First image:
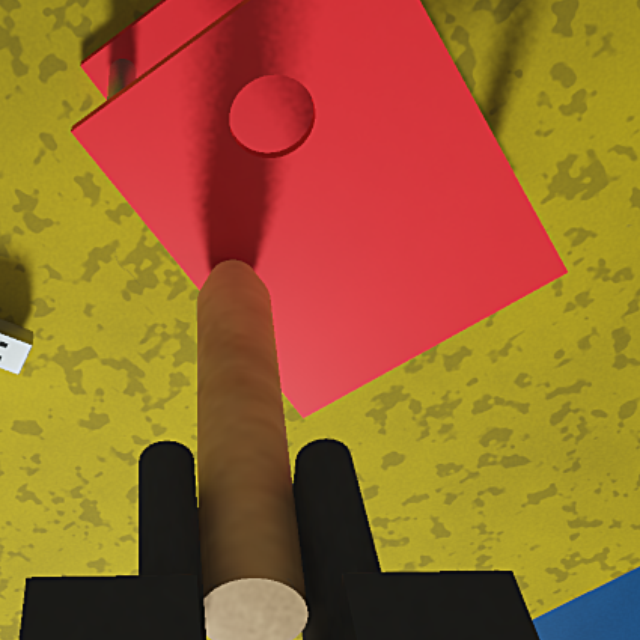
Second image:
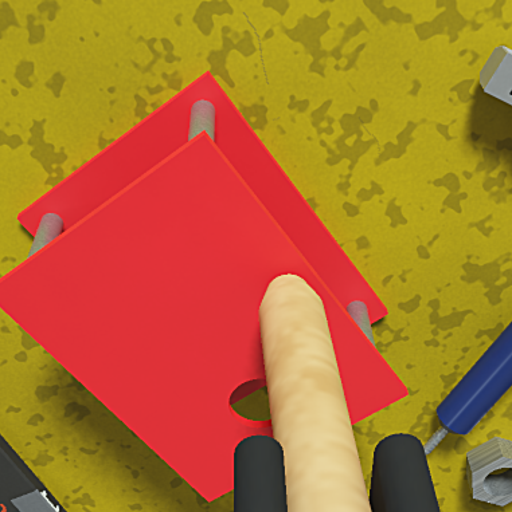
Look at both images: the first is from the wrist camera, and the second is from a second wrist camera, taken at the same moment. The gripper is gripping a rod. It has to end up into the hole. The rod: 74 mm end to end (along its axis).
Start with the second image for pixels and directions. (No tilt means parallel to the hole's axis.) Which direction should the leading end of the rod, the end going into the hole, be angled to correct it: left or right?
right
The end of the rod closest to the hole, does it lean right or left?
It leans left.
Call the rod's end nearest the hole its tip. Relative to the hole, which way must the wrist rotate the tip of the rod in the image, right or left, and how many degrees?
Right, 2.6 degrees
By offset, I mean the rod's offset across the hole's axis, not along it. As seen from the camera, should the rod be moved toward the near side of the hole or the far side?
far
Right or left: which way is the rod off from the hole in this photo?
It's off to the right.
